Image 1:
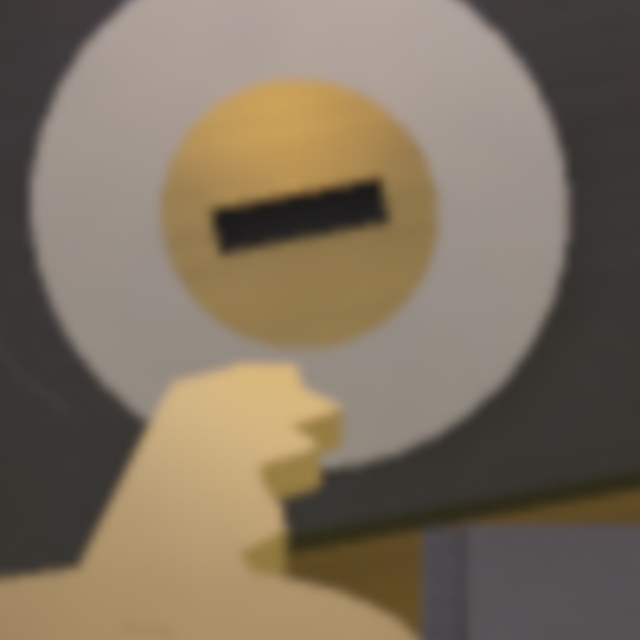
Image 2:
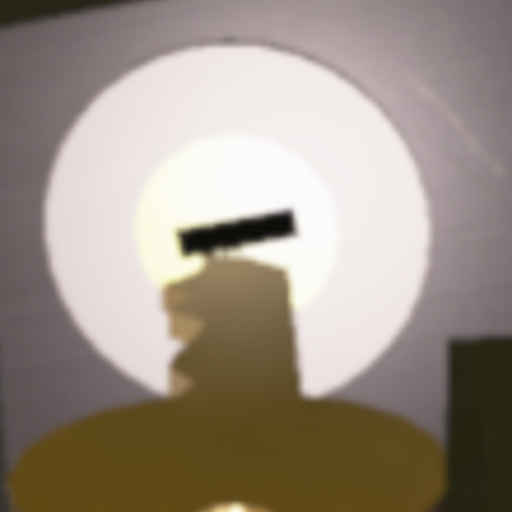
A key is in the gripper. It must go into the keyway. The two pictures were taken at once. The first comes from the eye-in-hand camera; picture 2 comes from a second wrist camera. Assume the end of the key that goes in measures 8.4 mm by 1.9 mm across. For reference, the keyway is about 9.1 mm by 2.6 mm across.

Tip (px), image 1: [270, 384]
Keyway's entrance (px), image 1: [299, 215]
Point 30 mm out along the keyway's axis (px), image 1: [273, 401]
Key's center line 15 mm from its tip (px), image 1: [222, 497]
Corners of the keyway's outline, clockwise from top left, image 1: [208, 208], [381, 174], [391, 223], [219, 256]
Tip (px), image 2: [225, 268]
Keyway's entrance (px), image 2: [237, 232]
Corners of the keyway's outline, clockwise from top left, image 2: [171, 227], [294, 204], [302, 238], [180, 261]
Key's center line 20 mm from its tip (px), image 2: [228, 374]
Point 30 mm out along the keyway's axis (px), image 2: [197, 385]
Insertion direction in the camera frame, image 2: [0.00, -0.40, 0.92]
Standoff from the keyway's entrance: 1.76 cm
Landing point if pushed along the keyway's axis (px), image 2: [246, 188]
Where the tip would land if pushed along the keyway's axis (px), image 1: [286, 278]

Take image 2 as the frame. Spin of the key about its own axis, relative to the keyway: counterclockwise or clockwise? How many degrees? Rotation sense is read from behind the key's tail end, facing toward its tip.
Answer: 11° clockwise

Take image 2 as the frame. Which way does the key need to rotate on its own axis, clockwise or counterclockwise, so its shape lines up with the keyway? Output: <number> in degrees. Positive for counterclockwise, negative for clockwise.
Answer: 11

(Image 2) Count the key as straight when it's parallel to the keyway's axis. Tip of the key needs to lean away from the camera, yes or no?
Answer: No

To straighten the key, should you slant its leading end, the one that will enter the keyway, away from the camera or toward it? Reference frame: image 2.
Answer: toward

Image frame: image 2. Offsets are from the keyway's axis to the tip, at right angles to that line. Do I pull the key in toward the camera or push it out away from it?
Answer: Push it out away from the camera, 3.4 mm.

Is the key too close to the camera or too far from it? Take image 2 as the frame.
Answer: Too close
